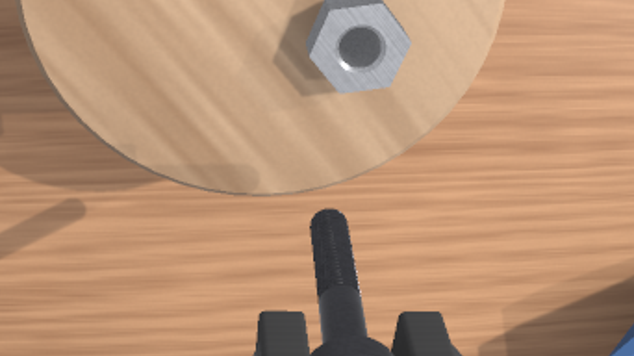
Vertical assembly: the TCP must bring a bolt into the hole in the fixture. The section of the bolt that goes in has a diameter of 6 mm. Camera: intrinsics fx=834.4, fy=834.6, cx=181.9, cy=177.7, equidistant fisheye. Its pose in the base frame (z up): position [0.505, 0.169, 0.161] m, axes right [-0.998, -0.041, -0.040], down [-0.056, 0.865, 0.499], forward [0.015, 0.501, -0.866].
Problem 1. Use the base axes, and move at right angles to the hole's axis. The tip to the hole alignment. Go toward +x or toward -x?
-x

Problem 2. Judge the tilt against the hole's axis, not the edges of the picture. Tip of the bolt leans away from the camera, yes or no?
Yes

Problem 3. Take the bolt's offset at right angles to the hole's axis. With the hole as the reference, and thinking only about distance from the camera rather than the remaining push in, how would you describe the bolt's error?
Further from the camera than the target

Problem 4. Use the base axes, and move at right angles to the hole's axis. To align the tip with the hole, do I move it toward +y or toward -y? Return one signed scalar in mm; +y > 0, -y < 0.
-25

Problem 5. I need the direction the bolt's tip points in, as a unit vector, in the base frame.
[-0.04, 0.04, -1.00]

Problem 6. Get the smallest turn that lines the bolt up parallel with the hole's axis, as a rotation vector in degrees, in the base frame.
[-3, -2, 0]

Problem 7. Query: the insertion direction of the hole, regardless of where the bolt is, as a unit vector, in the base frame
[0.00, 0.00, -1.00]

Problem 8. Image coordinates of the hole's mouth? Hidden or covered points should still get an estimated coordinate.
(360, 49)

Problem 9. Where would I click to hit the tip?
(328, 224)

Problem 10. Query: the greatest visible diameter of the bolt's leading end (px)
37 px

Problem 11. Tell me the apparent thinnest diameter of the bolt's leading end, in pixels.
32 px

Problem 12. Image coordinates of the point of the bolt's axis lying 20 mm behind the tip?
(339, 299)

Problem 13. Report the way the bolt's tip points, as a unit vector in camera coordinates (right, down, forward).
[0.08, -0.46, 0.89]

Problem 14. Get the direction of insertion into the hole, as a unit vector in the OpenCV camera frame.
[0.04, -0.50, 0.87]

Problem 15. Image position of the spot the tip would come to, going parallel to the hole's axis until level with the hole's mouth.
(322, 192)
